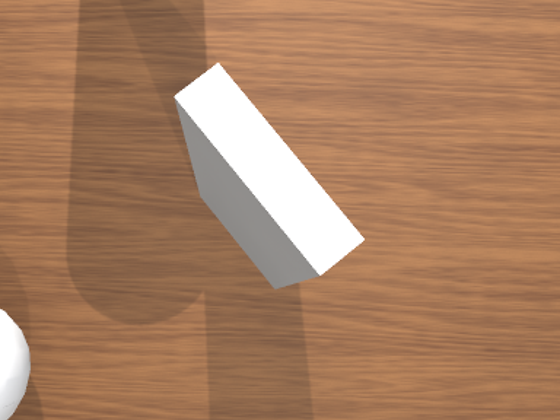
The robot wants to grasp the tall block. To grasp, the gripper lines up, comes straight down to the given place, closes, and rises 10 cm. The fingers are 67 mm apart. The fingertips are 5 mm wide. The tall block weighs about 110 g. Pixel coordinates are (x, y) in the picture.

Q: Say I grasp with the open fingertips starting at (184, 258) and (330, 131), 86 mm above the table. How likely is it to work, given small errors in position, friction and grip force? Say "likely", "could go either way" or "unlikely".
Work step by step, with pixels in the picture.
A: Way in: clear.
The fingers overlap it by 31 mm from their tips.
Width at the pads: 15 mm
Once gripped, the pads press on it head-on.
Weight: about 110 g
Center of mass: (255, 211), 1 mm horizontally from the middle of where it's gripped
The pads can hold that.
Answer: likely
